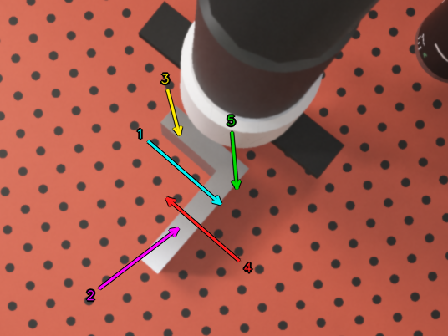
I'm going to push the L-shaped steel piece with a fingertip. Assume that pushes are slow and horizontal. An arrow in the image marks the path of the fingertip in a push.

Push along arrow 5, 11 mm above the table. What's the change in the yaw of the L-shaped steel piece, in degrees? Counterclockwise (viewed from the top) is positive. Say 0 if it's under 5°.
-15
